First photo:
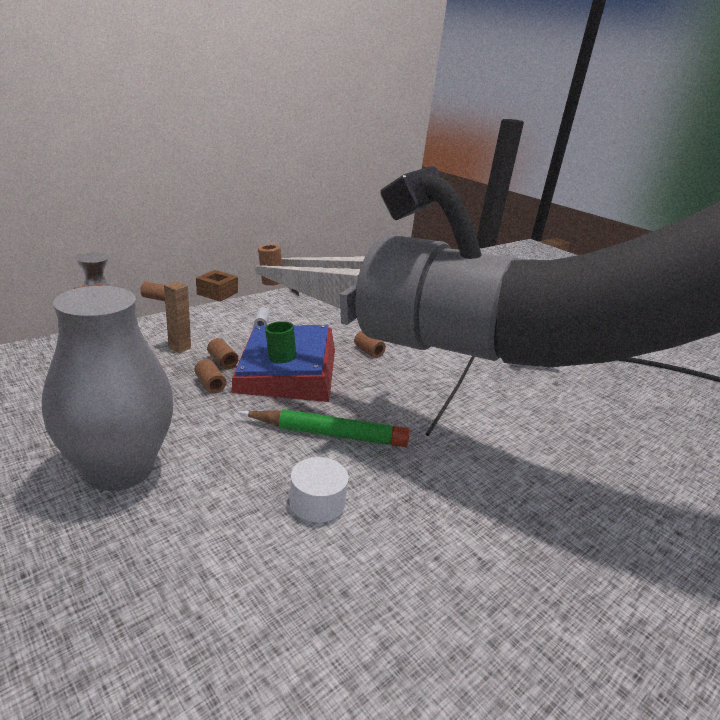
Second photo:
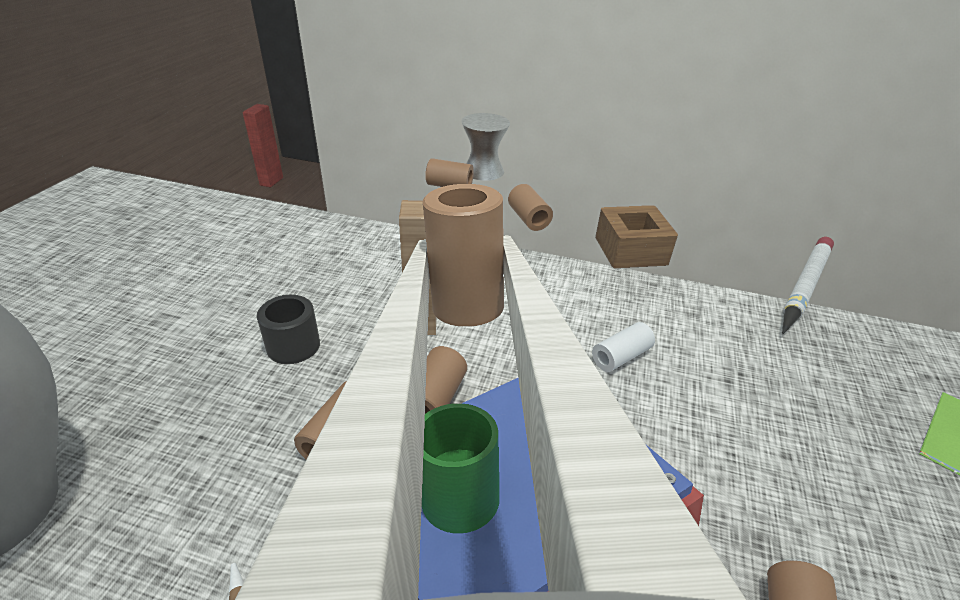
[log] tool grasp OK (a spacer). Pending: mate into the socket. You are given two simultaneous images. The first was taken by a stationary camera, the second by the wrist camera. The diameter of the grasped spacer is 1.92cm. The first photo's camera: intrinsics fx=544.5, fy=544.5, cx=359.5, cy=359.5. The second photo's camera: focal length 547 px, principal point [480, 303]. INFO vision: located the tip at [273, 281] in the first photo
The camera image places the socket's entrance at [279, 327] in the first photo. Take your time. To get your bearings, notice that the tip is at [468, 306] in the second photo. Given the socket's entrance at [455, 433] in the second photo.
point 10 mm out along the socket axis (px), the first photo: [278, 317]
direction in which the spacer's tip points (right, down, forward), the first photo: [0.03, 0.87, 0.48]
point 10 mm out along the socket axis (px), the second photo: [453, 408]
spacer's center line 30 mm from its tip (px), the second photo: [462, 200]
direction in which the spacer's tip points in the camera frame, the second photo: [0.03, 0.84, 0.54]
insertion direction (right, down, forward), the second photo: [0.03, 0.84, 0.54]
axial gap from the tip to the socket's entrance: 41 mm
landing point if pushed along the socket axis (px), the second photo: [474, 416]
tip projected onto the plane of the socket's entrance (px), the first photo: [277, 323]

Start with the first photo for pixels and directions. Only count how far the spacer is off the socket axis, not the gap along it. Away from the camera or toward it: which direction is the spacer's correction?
Toward the camera.

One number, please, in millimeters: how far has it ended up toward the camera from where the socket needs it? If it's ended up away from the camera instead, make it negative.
-9 mm

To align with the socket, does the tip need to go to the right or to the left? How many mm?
right, 1 mm

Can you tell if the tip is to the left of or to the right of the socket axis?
left

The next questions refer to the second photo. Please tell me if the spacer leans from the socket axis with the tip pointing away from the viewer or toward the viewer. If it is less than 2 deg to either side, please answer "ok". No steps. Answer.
ok
